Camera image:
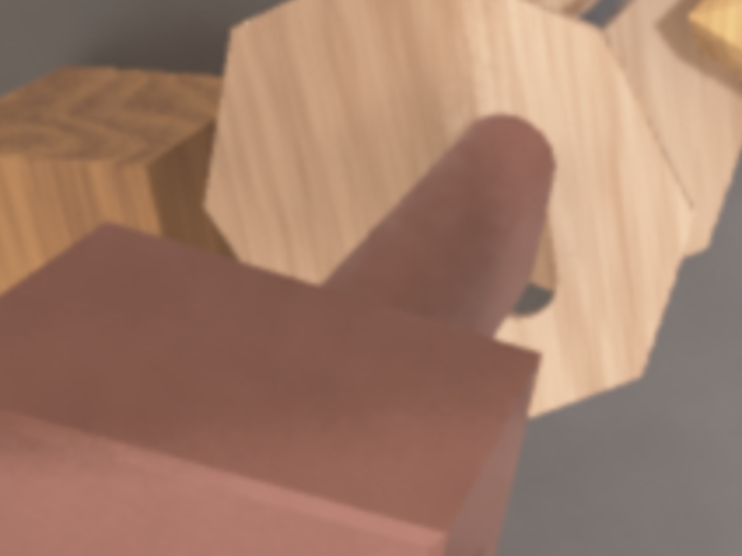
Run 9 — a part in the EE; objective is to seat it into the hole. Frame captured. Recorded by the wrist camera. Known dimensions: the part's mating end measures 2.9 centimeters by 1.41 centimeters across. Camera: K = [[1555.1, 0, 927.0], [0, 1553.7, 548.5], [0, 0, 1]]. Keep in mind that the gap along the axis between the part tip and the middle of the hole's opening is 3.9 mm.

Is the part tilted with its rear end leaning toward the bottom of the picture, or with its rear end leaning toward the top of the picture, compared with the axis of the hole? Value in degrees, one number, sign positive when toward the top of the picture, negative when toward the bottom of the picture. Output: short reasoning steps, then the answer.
Tip at (499, 206)
50 mm back along its center line: (404, 333)
If it were straight, that would be at (374, 351)
The difference has a component of 19.2 px toward the top of the picture
At about 7.7 px/mm, that's 19.2 / 7.7 = 2.5 mm
Its rear end leans asin(2.5 / 50) = 3° that way, so its tip points toward the bottom of the picture
Answer: 3
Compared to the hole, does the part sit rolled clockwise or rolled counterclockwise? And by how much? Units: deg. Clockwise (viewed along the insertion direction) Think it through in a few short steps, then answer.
Across its tip, its midline runs from (459, 194) to (538, 219)
Matched to the hole, that would run from (459, 207) to (539, 206)
So it's rolled about 19° clockwise
Answer: 19° clockwise
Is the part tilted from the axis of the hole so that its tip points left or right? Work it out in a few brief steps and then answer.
Tip at (499, 206)
50 mm back along its center line: (404, 333)
If it were straight, that would be at (374, 351)
The difference has a component of 32.7 px right
At about 8.07 px/mm, that's 32.7 / 8.07 = 4.1 mm
Its rear end leans asin(4.1 / 50) = 5° that way, so its tip points left
Answer: Left
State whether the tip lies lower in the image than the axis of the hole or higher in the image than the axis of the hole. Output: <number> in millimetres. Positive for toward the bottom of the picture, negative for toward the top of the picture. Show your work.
Tip at (499, 206), hole at (502, 228)
Gap along the axis ≈ 3.9 mm
Pushed straight in, it lands at (507, 197)
Its miss has a component of 31.5 px toward the top of the picture
Scale that way ≈ 6.39 px/mm
Offset = 31.5 / 6.39 = 4.9 mm
Answer: -4.9
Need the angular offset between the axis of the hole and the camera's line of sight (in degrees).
28
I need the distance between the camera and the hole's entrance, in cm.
25.1 cm
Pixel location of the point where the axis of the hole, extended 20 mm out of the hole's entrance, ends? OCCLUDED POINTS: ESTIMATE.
(459, 279)
